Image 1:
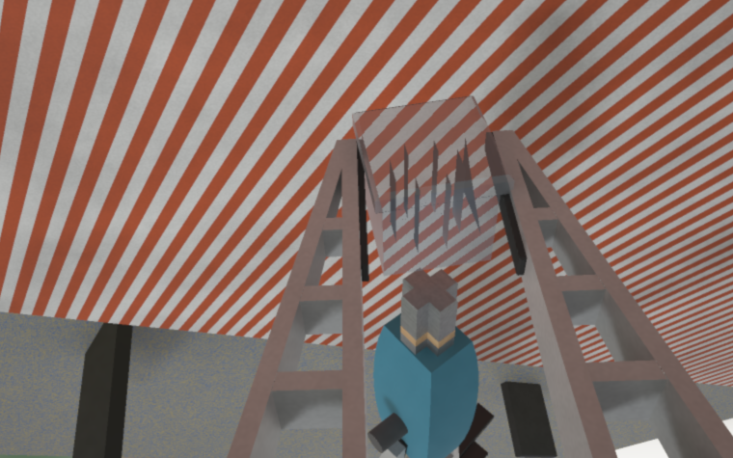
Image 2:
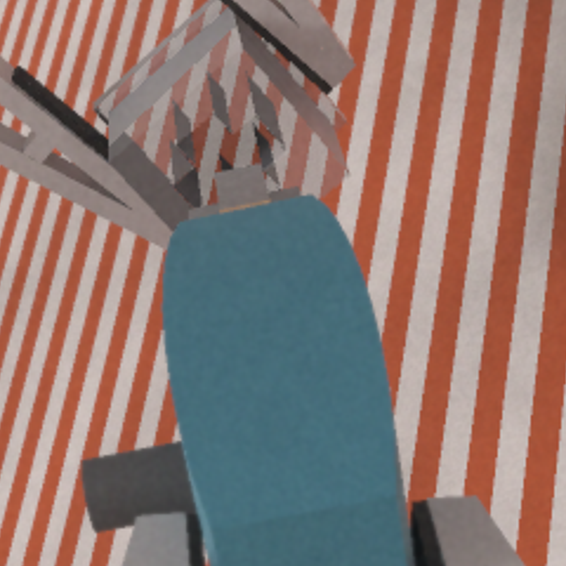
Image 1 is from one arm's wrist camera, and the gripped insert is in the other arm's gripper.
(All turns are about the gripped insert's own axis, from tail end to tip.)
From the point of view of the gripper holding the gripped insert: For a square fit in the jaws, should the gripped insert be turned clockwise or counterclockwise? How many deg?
Clockwise, 8.5°

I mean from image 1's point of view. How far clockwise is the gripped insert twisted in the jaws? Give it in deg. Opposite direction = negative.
8.5

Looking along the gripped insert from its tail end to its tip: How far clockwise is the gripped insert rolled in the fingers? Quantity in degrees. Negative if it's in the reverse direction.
-8.5

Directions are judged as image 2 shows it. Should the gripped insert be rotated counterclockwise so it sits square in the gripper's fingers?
No

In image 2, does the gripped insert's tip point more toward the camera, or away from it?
Away
